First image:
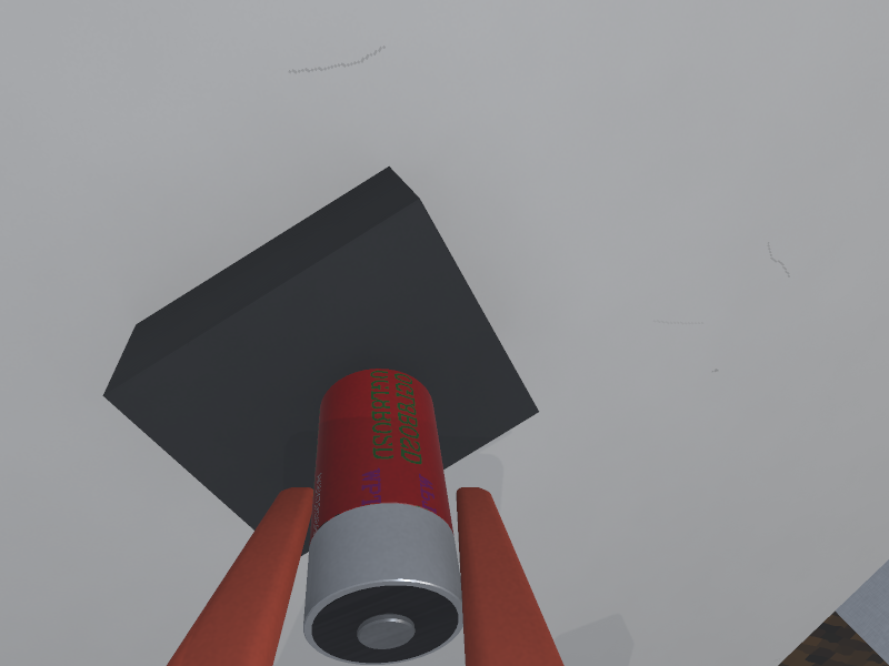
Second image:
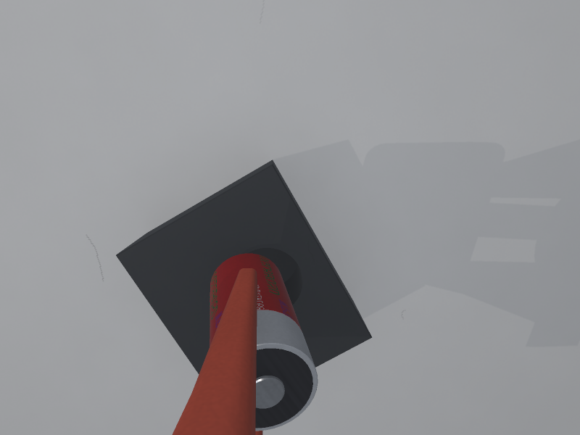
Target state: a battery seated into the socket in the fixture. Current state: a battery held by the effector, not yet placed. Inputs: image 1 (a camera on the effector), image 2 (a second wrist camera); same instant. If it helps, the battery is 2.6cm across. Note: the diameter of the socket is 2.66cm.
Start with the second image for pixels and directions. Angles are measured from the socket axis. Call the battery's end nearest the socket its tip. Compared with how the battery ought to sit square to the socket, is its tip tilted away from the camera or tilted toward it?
Toward it

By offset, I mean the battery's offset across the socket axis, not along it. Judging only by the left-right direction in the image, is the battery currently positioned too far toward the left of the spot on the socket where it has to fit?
Yes

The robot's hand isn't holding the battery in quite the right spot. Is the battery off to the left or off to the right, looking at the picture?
It's off to the left.

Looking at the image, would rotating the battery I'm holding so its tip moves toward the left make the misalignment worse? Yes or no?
Yes

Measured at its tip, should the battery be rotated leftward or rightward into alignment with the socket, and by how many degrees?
Rightward, 9°
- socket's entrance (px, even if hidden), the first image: (374, 427)
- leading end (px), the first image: (377, 411)
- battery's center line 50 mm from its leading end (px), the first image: (386, 627)
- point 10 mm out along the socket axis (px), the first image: (381, 453)
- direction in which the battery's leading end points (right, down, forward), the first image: [-0.11, -0.58, 0.81]
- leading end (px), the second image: (246, 285)
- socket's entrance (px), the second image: (267, 282)
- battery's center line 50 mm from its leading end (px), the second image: (265, 390)
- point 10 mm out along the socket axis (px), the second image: (266, 292)
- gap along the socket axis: 3.9 mm
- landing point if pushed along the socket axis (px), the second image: (247, 281)
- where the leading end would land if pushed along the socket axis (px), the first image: (374, 402)
